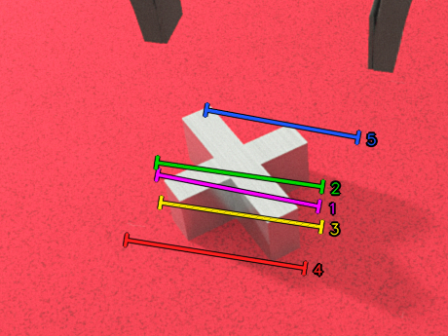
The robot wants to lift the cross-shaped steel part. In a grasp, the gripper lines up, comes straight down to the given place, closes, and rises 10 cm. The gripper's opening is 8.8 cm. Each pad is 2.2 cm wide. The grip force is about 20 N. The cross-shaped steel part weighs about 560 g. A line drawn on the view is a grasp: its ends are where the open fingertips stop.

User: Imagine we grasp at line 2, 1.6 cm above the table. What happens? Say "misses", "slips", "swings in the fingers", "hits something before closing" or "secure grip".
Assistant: secure grip
